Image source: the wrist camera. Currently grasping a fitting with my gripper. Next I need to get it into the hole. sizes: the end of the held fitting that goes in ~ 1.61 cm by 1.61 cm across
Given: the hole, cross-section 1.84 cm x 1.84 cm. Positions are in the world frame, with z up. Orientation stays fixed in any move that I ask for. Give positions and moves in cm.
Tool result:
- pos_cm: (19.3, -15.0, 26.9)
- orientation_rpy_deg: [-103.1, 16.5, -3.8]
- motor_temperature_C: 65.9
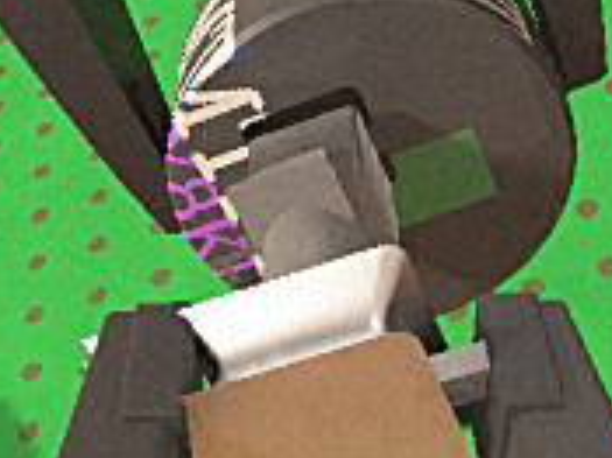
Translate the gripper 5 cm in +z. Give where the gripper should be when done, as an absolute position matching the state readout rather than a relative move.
(19.3, -15.0, 31.9)
